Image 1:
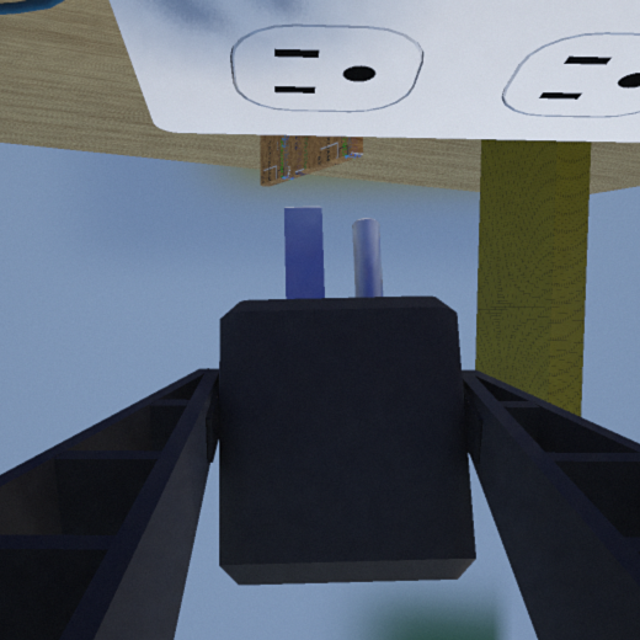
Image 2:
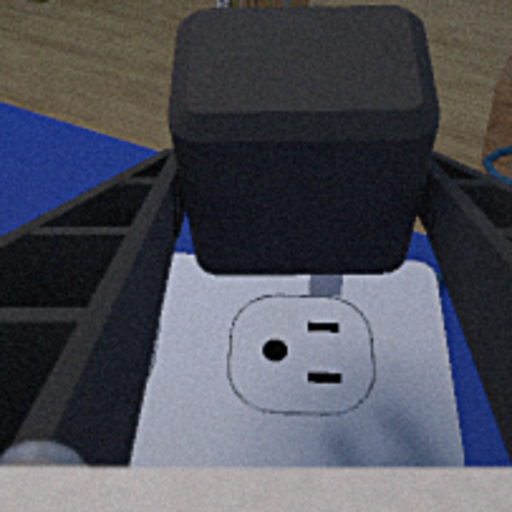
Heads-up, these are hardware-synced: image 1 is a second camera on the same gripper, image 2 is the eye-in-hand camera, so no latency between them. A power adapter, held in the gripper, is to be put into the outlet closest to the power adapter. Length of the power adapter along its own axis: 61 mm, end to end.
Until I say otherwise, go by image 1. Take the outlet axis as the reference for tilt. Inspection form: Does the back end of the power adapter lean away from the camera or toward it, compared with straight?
The back end leans 7.7° toward the camera.
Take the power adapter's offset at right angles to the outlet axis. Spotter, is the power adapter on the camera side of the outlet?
No
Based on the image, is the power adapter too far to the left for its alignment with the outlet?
No
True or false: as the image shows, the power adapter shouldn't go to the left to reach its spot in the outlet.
False
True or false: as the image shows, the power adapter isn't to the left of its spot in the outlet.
True
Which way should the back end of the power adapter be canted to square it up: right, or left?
It should be canted left.
